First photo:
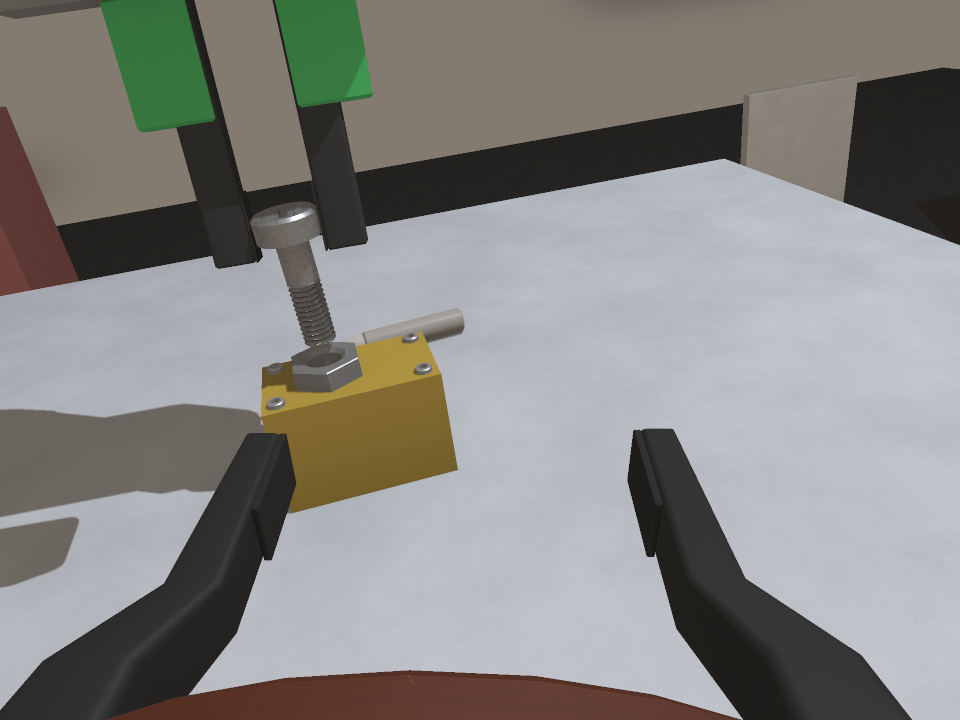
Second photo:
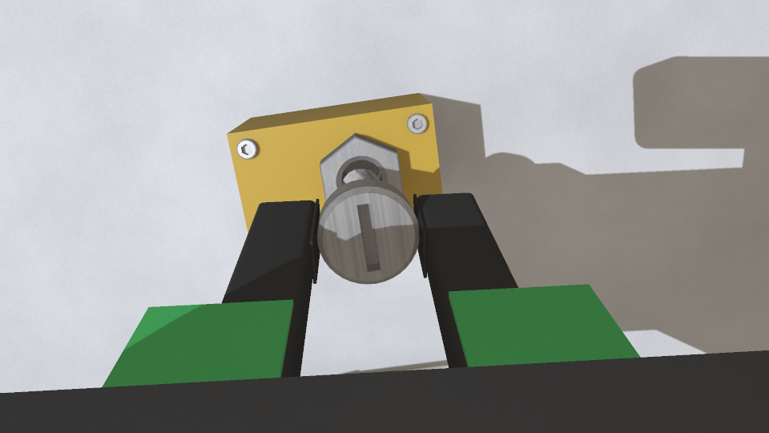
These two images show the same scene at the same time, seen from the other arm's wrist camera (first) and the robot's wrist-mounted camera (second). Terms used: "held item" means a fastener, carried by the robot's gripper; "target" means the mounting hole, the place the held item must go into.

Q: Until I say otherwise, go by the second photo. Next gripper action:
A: It's lined up and straight, so guide it straight in.
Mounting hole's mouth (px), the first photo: (324, 356)
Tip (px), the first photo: (320, 339)
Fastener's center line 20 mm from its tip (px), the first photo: (306, 290)
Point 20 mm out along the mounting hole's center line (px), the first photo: (311, 308)
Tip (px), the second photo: (361, 187)
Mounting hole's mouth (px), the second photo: (362, 181)
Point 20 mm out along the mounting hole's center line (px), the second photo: (362, 197)
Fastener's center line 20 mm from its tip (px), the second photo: (363, 204)
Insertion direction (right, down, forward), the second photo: [-0.04, -0.27, 0.96]
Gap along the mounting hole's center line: 7 mm
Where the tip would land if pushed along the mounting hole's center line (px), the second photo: (360, 182)
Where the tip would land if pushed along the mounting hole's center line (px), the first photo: (325, 356)
